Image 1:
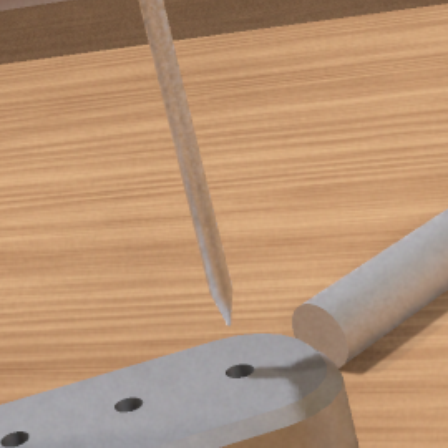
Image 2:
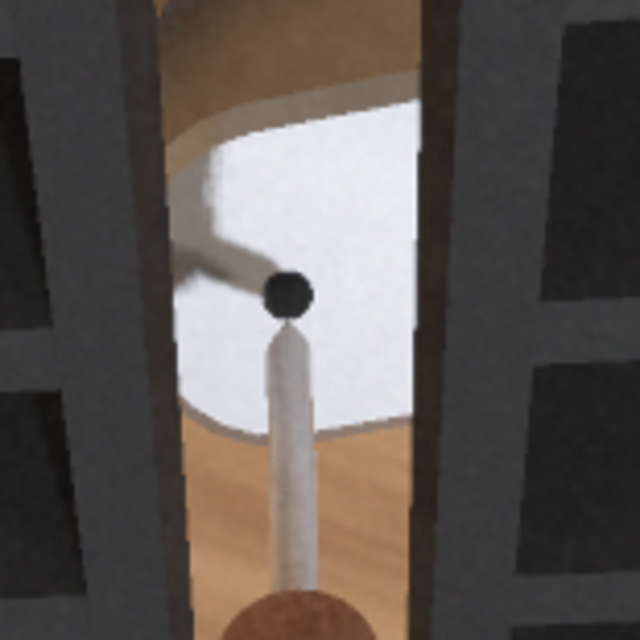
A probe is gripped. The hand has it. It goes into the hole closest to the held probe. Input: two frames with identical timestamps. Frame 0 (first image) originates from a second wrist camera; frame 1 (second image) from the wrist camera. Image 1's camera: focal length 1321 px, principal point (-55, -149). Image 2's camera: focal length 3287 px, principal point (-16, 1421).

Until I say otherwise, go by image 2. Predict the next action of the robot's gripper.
It's lined up and straight, so slide it straight in.
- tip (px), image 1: (229, 325)
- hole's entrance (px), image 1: (239, 371)
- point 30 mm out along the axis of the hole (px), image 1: (174, 91)
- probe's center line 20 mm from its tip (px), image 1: (184, 137)
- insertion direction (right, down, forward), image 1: [0.23, 0.97, 0.03]
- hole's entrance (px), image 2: (287, 295)
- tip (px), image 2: (287, 324)
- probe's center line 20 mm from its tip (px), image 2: (292, 487)
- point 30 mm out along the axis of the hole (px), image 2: (290, 530)
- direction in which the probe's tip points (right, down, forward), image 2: [0.06, -0.67, 0.74]
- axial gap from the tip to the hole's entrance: 5.1 mm
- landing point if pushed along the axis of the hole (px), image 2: (287, 288)
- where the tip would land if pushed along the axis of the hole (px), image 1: (240, 372)
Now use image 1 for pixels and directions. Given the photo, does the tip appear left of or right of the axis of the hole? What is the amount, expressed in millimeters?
0.0 mm
